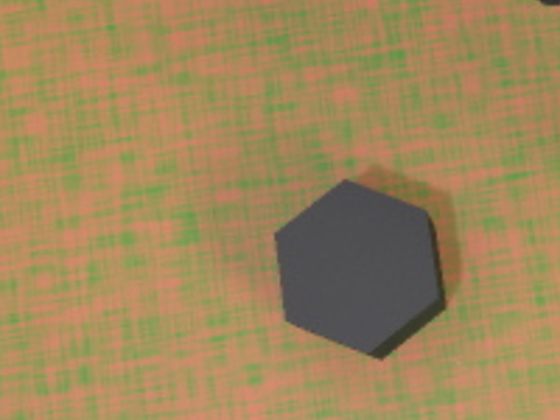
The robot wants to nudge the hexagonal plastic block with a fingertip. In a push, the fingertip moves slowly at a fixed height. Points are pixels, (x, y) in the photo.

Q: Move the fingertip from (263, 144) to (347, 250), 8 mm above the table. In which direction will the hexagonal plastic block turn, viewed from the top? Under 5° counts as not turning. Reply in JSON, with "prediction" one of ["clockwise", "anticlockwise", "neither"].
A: {"prediction": "neither"}
